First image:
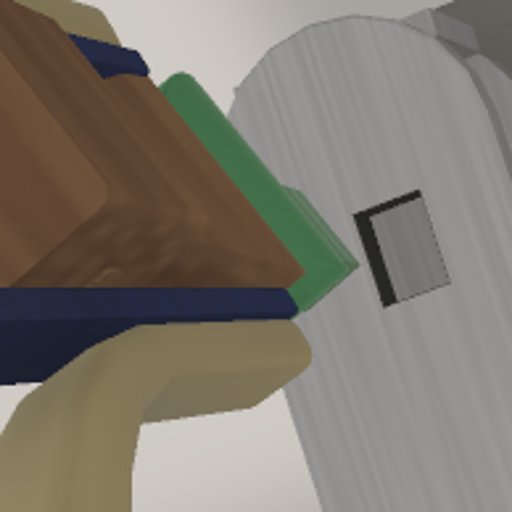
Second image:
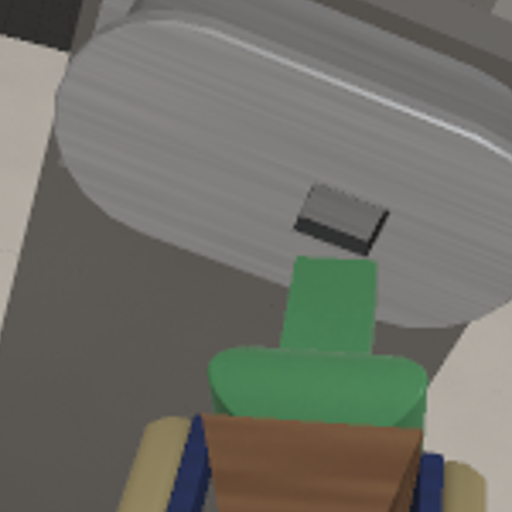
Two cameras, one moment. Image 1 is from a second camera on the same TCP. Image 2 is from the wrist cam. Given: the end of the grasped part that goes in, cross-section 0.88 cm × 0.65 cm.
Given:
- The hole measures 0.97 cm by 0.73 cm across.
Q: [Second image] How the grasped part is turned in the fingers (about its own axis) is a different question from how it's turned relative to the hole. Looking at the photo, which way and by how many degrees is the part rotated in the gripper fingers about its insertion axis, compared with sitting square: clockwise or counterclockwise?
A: counterclockwise, 7°

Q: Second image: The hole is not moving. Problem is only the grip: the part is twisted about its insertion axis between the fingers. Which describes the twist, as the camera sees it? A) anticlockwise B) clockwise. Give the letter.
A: A

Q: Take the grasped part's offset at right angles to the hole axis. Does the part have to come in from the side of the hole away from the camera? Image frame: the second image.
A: No

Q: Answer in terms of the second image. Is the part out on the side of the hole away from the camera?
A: No

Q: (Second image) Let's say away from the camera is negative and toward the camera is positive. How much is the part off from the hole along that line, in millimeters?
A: +2.3 mm

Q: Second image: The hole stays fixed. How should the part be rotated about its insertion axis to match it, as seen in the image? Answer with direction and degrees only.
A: clockwise 22 degrees

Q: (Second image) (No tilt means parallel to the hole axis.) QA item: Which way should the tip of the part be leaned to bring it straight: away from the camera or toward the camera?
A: The tip should be leaned 7° away from the camera.

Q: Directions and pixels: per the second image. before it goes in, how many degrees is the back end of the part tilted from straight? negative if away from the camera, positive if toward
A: -7°

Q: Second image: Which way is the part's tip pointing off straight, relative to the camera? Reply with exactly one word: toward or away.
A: toward

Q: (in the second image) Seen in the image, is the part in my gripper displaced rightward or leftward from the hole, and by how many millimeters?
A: Rightward, 0.6 mm

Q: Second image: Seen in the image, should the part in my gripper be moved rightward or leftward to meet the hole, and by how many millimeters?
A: Leftward, 0.6 mm

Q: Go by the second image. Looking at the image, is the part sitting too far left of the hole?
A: No
